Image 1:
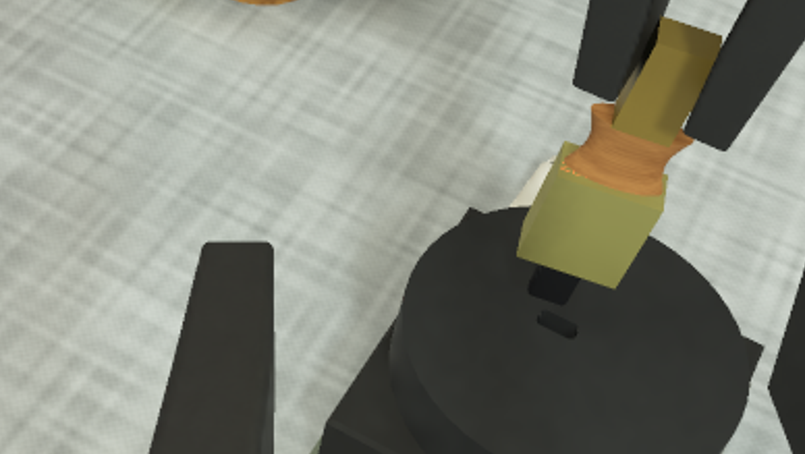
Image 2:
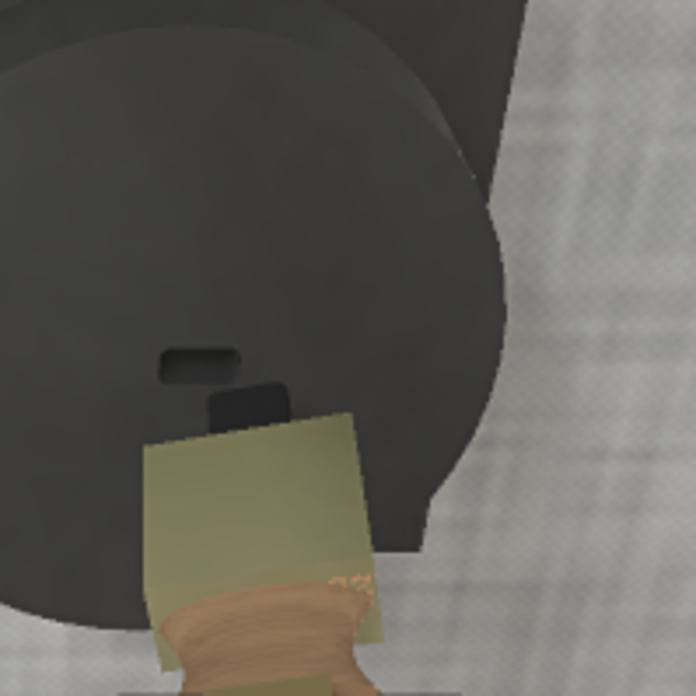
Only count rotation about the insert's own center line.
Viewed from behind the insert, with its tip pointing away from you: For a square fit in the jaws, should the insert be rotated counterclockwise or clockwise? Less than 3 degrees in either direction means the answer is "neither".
clockwise
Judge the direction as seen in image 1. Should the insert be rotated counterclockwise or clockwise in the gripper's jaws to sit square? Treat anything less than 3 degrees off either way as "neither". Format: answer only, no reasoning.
clockwise
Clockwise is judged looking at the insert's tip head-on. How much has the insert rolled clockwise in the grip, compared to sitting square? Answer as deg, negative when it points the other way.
+14
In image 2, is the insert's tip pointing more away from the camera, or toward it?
away
